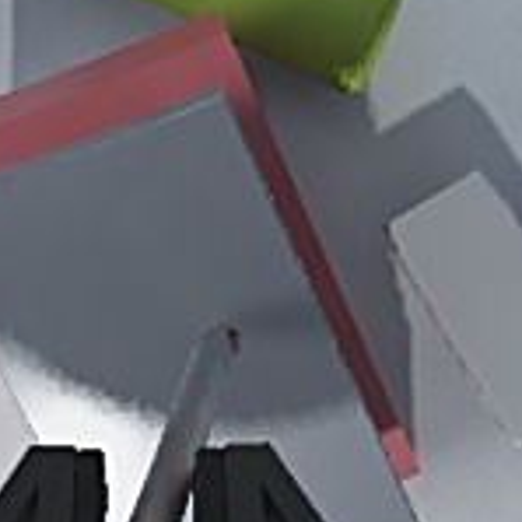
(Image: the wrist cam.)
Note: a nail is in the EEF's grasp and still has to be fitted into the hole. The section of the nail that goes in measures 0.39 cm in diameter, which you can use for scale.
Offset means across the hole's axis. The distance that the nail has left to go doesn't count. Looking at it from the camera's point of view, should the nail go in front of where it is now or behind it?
behind
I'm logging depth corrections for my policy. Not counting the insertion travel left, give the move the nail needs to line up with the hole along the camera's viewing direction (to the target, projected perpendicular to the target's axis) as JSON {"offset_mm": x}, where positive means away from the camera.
{"offset_mm": 2.5}
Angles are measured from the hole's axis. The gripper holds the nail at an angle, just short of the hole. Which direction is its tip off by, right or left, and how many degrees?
Right, 14 degrees
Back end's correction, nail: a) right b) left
a
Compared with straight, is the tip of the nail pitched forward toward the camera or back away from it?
The tip is pitched forward toward the camera.
